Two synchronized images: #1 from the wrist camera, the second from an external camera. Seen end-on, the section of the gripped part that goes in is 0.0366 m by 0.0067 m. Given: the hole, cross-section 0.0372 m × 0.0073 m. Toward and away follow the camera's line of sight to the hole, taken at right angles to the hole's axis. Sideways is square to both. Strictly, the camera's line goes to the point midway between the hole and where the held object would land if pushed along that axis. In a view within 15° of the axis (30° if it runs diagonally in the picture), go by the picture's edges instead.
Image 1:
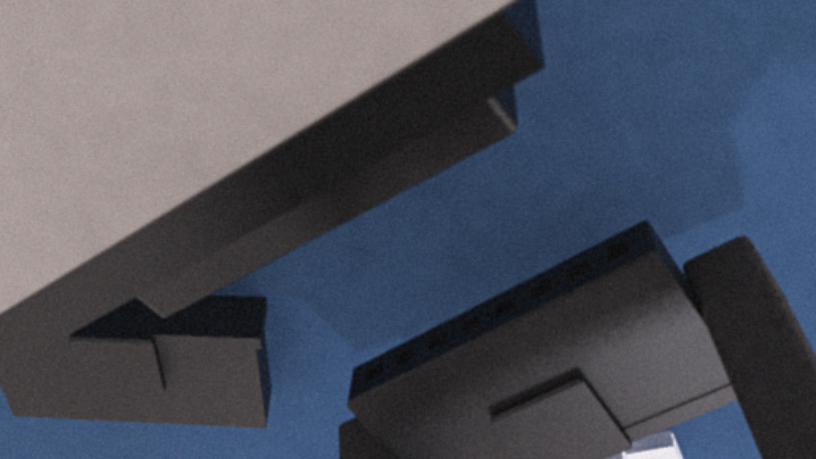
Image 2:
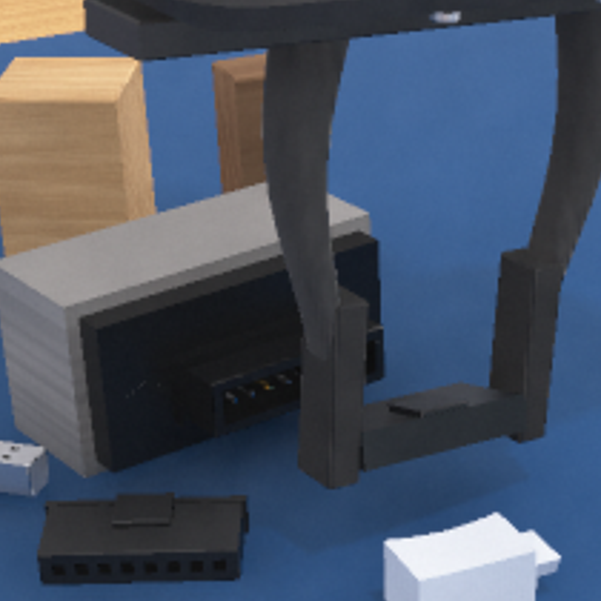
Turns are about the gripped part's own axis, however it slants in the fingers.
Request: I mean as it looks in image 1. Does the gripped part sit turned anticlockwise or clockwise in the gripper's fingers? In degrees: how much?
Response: 0°
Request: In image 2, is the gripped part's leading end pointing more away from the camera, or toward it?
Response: away
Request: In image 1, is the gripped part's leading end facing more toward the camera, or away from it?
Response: toward
